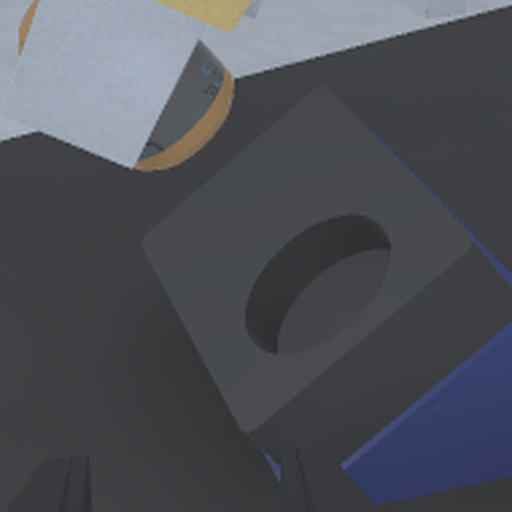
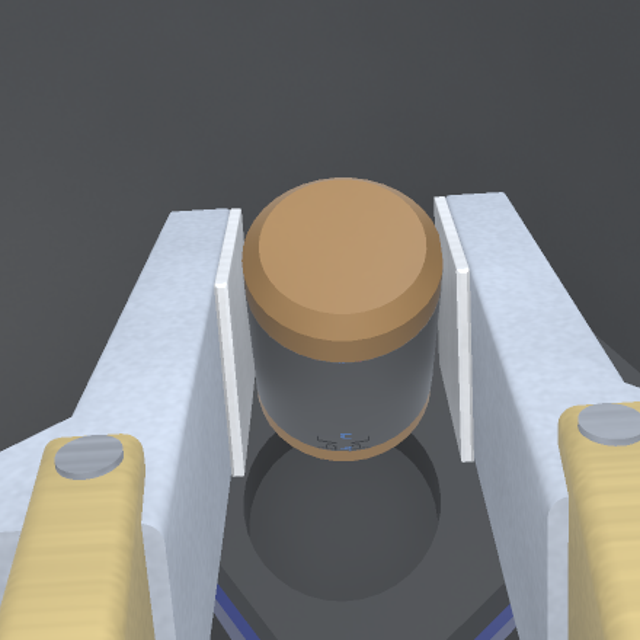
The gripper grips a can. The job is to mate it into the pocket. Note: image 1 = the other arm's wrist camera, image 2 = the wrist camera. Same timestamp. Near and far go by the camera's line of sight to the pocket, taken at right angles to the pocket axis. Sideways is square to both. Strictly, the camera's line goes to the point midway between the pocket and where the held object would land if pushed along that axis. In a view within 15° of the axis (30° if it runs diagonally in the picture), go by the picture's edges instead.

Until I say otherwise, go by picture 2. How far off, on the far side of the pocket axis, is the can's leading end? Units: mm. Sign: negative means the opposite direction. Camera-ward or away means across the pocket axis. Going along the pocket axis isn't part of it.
-1.9

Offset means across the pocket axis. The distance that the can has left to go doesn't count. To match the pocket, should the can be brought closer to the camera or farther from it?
Farther

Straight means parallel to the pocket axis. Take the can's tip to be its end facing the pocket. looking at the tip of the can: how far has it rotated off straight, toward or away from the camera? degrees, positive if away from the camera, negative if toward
-3°

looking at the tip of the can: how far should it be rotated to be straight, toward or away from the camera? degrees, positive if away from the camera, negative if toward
+3°
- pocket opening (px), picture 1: (316, 282)
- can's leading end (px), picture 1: (188, 126)
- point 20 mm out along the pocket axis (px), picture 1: (253, 215)
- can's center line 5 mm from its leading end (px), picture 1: (169, 106)
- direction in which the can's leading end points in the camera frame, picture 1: [0.61, 0.60, 0.52]
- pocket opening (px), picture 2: (342, 497)
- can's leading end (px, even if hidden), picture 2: (344, 387)
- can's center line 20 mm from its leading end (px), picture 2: (343, 300)
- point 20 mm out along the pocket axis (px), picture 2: (339, 445)
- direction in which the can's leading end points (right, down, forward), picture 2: [0.00, 0.69, 0.72]
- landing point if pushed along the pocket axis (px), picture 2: (349, 509)
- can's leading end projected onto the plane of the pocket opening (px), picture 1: (325, 276)

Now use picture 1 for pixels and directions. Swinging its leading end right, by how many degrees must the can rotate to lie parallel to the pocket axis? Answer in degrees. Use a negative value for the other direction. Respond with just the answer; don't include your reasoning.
-2
